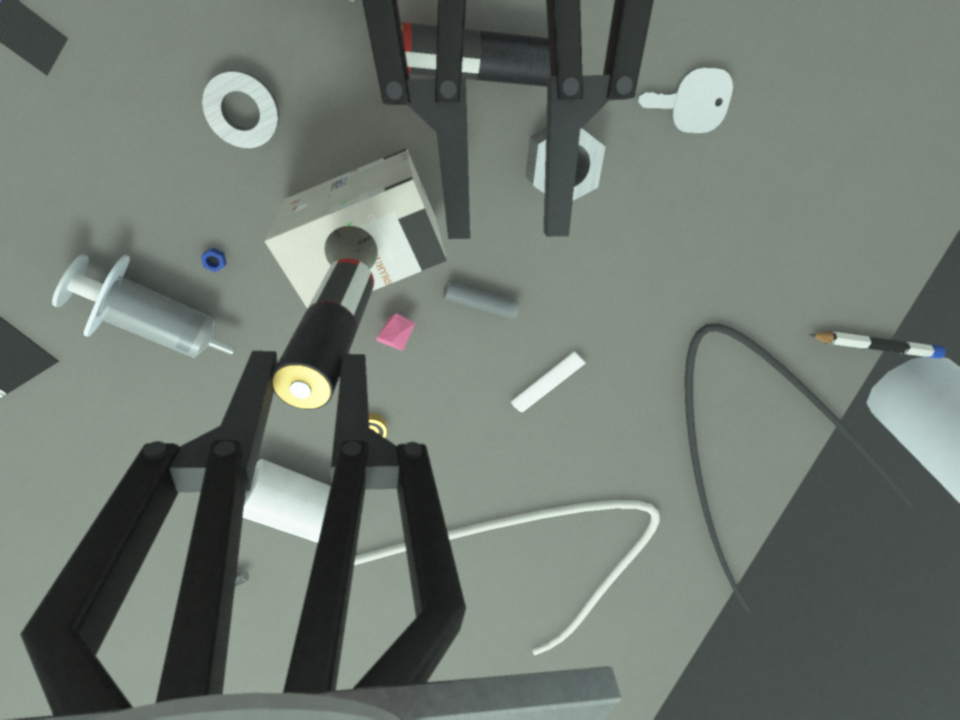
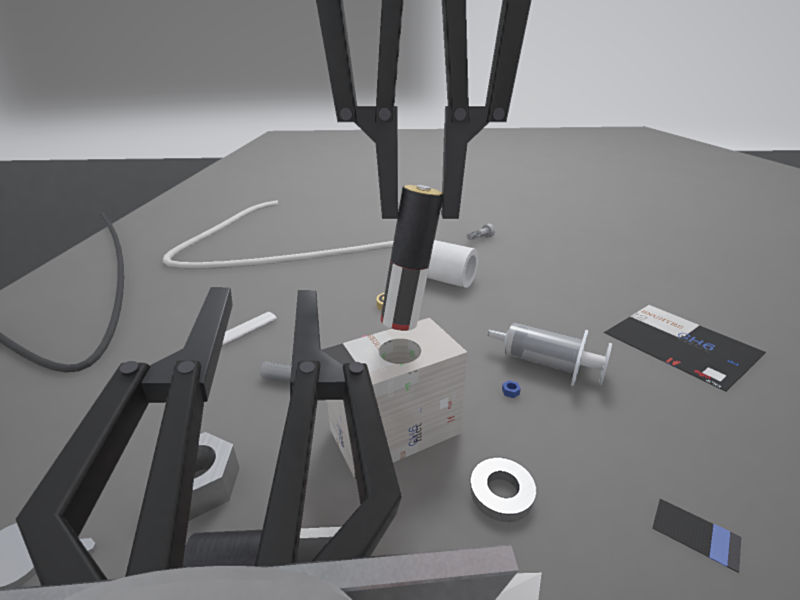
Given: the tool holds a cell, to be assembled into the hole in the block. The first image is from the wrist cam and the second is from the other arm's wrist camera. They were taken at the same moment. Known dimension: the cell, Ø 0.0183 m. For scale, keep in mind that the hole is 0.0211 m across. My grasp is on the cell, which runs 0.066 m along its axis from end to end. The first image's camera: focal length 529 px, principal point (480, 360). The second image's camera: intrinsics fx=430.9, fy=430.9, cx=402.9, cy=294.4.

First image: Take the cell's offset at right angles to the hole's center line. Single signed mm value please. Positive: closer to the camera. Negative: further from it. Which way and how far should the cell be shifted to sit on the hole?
6.5
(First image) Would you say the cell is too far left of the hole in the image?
No
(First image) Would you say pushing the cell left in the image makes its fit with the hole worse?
No
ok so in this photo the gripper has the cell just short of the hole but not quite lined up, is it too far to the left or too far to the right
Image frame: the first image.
too far to the right
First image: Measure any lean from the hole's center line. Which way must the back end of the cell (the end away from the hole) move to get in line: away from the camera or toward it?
Toward it
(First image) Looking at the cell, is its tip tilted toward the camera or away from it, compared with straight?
toward
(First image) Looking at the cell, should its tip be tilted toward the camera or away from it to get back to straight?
away
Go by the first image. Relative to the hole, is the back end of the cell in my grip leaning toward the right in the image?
No
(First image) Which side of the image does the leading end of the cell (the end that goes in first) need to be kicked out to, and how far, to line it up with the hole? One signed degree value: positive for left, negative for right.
10°
